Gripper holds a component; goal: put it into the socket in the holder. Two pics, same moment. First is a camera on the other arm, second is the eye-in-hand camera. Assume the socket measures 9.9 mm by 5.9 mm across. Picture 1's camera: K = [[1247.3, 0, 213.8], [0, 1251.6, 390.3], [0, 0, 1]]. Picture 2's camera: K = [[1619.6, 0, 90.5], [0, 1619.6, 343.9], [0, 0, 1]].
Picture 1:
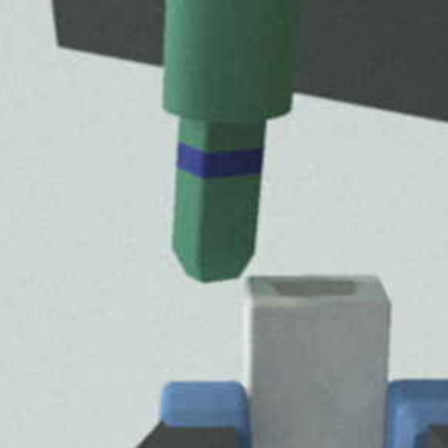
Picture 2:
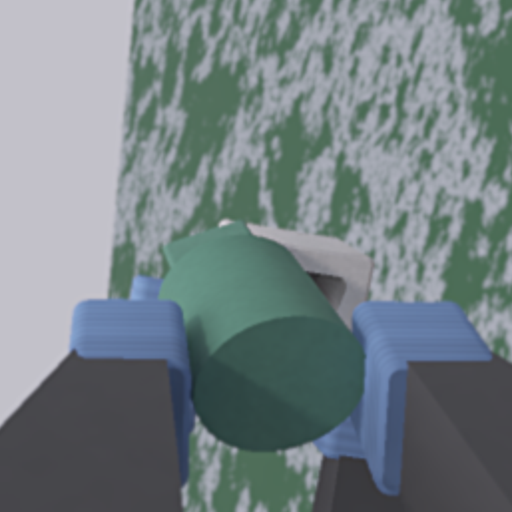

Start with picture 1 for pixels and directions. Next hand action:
Swing the component's tail end 4.5° to the left and 6.9° away from the viewer, pivoting on its tip. Twist it 27.5° clockwise, as seen from its tail end. Shift the component 10.9 mm to the right and 3.1 mm toward the viewer. Then slide it straight in.

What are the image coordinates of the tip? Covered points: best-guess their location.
(215, 275)

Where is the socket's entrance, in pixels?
(315, 288)

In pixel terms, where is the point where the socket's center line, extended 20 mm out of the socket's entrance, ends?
(320, 96)

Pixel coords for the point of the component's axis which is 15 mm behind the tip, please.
(224, 141)

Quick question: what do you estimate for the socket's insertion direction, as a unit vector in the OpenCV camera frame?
[0.00, 0.93, 0.36]

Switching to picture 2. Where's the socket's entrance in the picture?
(298, 297)

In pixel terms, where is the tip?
(206, 247)

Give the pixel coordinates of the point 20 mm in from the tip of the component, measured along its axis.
(232, 295)

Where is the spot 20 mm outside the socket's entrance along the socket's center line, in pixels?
(326, 324)

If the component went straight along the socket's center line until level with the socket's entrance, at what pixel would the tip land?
(205, 247)

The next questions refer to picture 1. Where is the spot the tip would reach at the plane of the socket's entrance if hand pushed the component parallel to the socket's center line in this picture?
(215, 279)

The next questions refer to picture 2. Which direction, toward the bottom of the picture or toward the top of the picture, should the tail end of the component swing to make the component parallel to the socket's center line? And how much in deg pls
7.7° up

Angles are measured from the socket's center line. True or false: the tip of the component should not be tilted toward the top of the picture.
True
